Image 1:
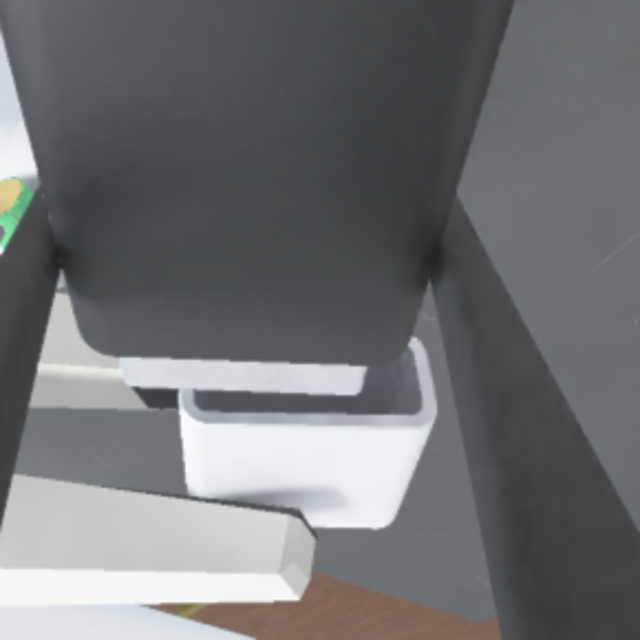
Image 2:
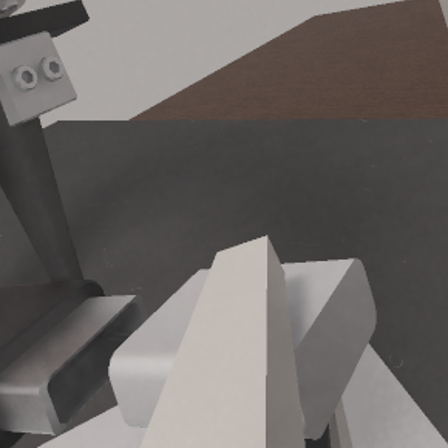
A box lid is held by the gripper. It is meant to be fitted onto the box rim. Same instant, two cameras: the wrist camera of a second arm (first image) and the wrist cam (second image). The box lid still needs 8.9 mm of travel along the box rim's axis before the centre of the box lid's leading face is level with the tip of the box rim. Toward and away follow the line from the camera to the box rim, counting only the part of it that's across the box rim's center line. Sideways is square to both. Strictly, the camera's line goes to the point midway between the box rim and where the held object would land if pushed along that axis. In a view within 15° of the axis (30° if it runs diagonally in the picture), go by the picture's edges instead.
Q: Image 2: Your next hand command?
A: Shift the box lid 3 mm toward the bottom of the picture and 8 mm nearer to the camera. Then guide it straight on.
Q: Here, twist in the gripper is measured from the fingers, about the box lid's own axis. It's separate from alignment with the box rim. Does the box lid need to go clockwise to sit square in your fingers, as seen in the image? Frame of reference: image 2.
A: No
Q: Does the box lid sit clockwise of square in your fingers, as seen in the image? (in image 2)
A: Yes
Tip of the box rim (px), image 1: (241, 354)
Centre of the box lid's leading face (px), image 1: (305, 375)
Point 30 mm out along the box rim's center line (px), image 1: (239, 458)
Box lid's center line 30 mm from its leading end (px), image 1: (292, 470)
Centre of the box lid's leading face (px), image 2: (170, 340)
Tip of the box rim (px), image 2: (101, 358)
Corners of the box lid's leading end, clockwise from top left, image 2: (102, 361), (205, 263), (224, 323), (127, 436)
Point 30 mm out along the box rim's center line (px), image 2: (244, 358)
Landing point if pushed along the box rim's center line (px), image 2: (133, 340)
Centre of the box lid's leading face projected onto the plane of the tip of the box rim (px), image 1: (310, 339)
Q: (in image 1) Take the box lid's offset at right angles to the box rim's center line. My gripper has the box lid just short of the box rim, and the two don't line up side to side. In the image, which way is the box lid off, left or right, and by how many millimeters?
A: Right, 8 mm
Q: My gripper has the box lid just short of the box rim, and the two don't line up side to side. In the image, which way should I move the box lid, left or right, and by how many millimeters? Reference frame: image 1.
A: Left, 8 mm
